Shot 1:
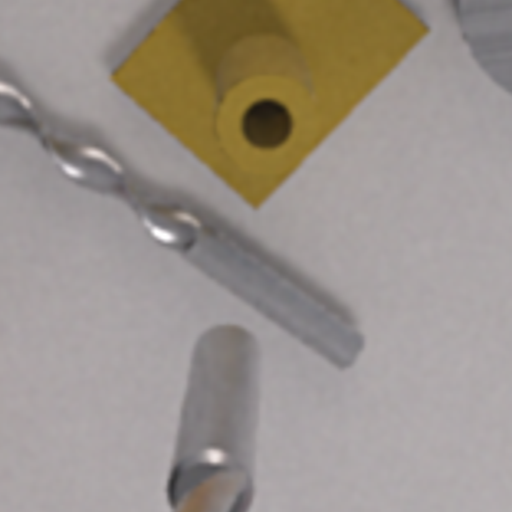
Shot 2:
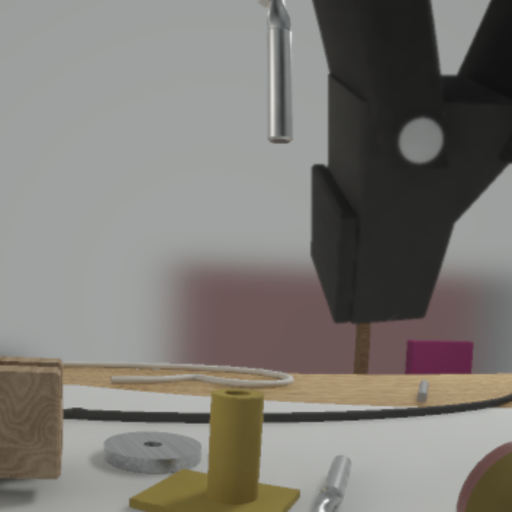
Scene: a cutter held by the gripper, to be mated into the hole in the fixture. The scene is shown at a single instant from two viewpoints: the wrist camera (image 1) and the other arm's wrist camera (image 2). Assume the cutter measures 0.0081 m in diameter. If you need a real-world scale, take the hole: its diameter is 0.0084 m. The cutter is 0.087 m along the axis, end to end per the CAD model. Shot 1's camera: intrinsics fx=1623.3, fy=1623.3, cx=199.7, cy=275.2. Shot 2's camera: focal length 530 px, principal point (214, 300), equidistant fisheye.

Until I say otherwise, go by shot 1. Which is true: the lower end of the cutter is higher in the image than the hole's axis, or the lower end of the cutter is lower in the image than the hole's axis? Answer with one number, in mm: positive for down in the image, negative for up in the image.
8.5

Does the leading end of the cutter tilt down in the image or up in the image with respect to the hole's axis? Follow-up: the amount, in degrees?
2.2° down

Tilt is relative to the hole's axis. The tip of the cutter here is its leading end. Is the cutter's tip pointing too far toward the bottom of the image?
Yes

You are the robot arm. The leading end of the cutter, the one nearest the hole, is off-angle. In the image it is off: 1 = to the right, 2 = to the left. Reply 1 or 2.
1

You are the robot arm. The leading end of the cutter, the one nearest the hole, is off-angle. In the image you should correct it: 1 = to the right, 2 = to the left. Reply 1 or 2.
2

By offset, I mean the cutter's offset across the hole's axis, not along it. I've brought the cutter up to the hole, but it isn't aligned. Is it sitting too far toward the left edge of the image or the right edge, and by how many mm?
The left edge, 5.9 mm

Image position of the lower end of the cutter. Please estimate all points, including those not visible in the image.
(227, 355)

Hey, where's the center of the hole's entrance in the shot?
(267, 124)

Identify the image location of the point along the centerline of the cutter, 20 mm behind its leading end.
(219, 419)

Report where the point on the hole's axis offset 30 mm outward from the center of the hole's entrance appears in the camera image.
(271, 172)

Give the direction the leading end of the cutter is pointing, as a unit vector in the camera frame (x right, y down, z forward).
[0.06, -0.28, 0.96]

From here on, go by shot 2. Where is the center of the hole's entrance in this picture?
(237, 392)

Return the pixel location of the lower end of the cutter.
(280, 141)

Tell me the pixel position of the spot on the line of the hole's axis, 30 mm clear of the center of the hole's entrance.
(242, 297)

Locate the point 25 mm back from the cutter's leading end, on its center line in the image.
(279, 68)

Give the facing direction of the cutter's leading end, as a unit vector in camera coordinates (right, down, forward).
[-0.02, 1.00, 0.06]

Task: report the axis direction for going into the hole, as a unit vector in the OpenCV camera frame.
[-0.04, 1.00, 0.01]

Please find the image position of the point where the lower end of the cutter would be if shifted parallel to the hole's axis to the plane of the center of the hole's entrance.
(269, 395)

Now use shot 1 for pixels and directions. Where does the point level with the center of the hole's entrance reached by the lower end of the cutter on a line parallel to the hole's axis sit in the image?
(229, 175)
